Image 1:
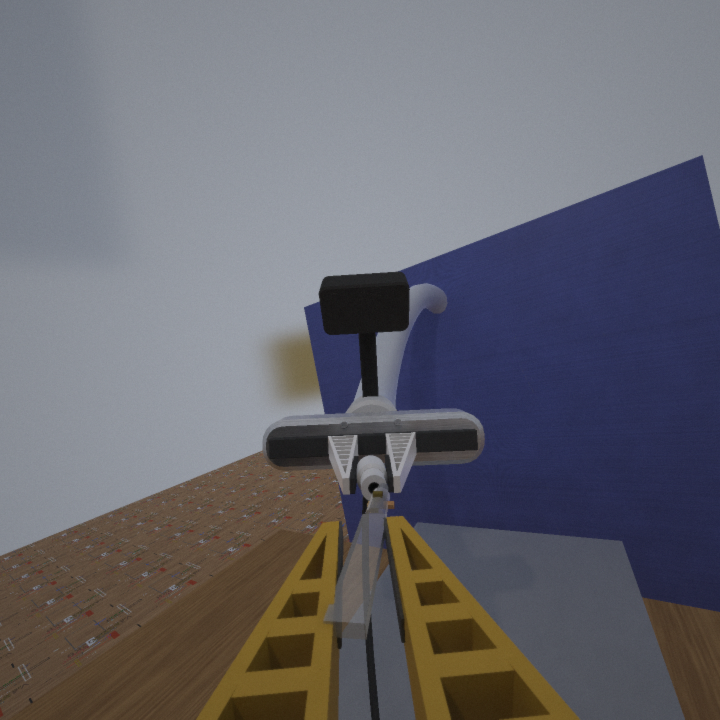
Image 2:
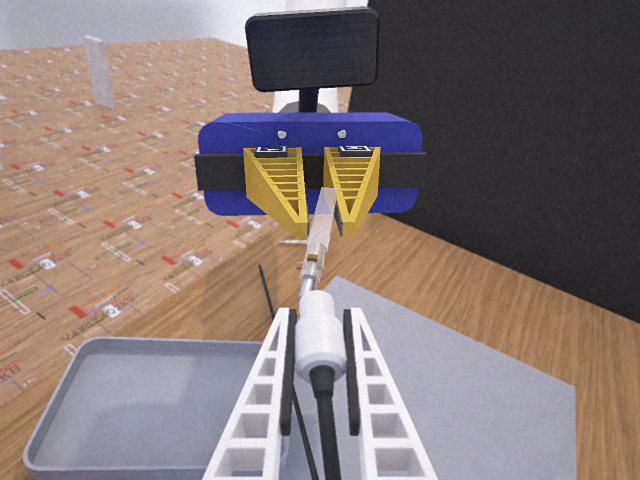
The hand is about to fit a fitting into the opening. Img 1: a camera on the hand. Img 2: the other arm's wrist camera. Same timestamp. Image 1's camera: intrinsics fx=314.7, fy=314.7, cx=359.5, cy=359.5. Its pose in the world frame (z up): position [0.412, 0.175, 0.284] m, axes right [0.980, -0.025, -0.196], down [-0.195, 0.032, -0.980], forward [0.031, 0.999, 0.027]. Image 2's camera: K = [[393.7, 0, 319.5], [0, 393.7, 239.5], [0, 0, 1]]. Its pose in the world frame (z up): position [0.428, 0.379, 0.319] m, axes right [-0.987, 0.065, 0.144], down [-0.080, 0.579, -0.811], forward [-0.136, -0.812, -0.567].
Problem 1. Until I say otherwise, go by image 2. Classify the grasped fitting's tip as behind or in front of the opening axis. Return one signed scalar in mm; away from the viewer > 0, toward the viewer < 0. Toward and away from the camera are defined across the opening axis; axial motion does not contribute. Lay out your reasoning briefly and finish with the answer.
Image 2: tip at (304, 300), opening at (316, 302)
Image 1: tip at (383, 488), opening at (374, 488)
Let g be the gap along the axis, d the offset away from image 2's camera, and s the offset to the right in image 2
s ≈ -3.4 mm
In image 2 it looks 1.1 mm out along the axis: 0.71 g - 0.7 d - 0.01 s = 1.1
In image 1 it looks 0.6 mm out along the axis: 0.34 g + 0.93 d - 0.15 s = 0.6
Solving: g = 1.2 mm, d = -0.3 mm
Answer: -0.3
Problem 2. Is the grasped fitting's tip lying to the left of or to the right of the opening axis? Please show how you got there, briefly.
Tip at (304, 300), opening at (316, 302)
Gap along the axis ≈ 1.1 mm
Pushed straight in, it lands at (304, 302)
Its miss has a component of 11.5 px to the left
Scale that way ≈ 3.41 px/mm
Offset = 11.5 / 3.41 = 3.4 mm
Answer: left
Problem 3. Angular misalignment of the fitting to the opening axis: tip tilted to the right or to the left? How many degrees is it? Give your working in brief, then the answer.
Tip at (304, 300)
50 mm back along its center line: (325, 210)
If it were straight, that would be at (300, 210)
The difference has a component of 24.6 px to the right
At about 2.52 px/mm, that's 24.6 / 2.52 = 9.8 mm
Its rear end leans asin(9.8 / 50) = 11° that way, so its tip points to the left
Answer: 11 deg left
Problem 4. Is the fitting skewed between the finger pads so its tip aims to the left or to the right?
left
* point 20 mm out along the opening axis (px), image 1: (378, 511)
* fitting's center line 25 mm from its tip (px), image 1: (374, 518)
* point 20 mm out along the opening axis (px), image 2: (313, 260)
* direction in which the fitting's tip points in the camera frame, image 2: [-0.13, 0.59, -0.80]
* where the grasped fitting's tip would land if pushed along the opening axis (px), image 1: (382, 487)
